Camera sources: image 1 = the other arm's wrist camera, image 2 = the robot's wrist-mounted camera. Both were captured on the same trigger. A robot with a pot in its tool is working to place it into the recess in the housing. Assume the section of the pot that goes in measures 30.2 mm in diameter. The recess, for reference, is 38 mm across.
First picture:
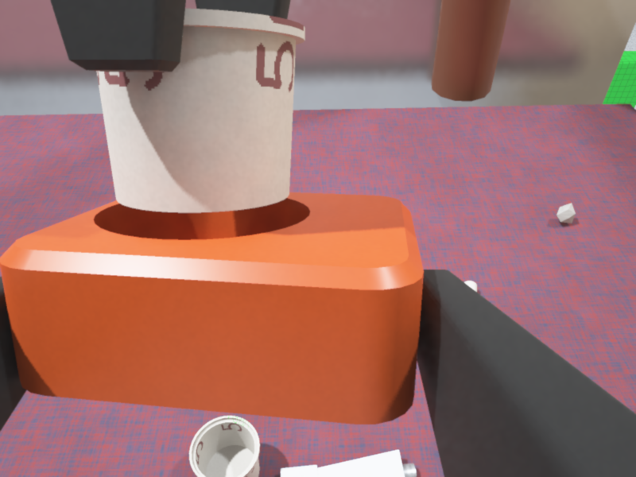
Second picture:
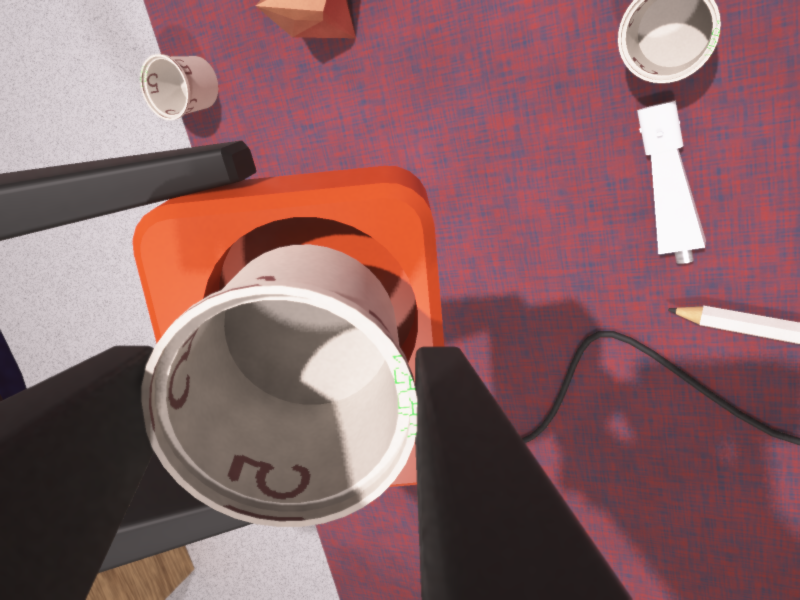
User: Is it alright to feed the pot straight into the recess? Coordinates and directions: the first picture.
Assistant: Yes. It's lined up and straight, so guide it straight in.
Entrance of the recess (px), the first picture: [206, 211]
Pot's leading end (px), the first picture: [205, 193]
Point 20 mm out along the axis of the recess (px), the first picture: [200, 97]
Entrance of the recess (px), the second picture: [310, 322]
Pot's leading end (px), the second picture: [308, 329]
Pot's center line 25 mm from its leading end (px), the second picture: [284, 403]
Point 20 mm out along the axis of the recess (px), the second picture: [293, 375]
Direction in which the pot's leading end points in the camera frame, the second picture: [-0.01, -0.35, 0.94]
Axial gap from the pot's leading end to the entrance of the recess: 3.2 mm
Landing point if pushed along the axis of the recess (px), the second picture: [310, 322]
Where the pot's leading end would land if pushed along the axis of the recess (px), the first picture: [206, 211]
